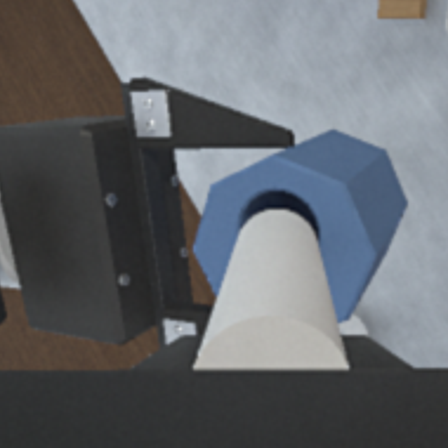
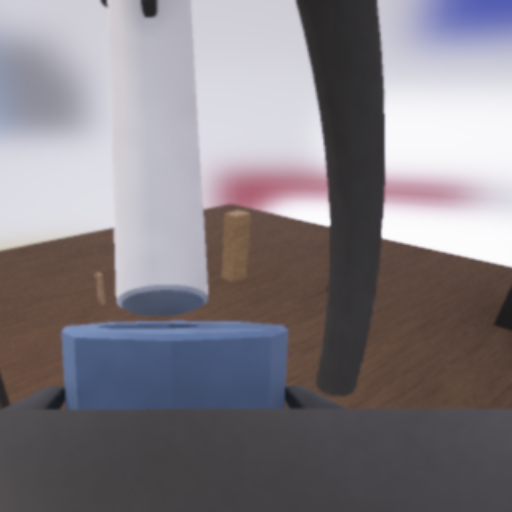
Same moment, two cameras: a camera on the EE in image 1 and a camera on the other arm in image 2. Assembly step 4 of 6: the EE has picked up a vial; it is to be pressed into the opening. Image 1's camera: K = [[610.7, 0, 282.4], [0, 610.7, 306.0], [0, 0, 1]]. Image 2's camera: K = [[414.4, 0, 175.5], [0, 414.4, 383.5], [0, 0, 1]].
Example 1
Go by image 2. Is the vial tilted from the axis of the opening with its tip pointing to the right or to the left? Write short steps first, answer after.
Tip at [162, 304]
50 mm back along its center line: [156, 153]
If it were straight, that would be at [160, 124]
The difference has a component of 4.4 px to the left
At about 3.31 px/mm, that's 4.4 / 3.31 = 1.3 mm
Its rear end leans asin(1.3 / 50) = 1° that way, so its tip points to the right
So: Right
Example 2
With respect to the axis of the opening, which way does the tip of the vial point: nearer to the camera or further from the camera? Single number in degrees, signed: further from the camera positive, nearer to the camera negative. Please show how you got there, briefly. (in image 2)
If it were straight, the vial would be seen about 90° from end-on
It's seen about 108° from end-on
Its rear end leans 108 - 90 = 18° further from the camera, so its tip points nearer to the camera
So: -18
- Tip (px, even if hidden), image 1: [277, 249]
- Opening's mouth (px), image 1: [277, 232]
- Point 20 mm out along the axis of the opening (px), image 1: [258, 247]
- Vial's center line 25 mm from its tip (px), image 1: [276, 267]
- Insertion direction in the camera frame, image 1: [0.31, -0.36, 0.88]
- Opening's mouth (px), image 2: [148, 325]
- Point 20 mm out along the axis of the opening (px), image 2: [146, 258]
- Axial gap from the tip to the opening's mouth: 6.5 mm
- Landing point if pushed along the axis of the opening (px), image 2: [163, 325]
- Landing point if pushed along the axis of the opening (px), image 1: [282, 244]
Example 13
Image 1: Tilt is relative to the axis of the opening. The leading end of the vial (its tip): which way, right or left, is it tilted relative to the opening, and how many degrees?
Left, 18°
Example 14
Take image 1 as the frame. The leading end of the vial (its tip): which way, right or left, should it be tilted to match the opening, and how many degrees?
Right, 18°
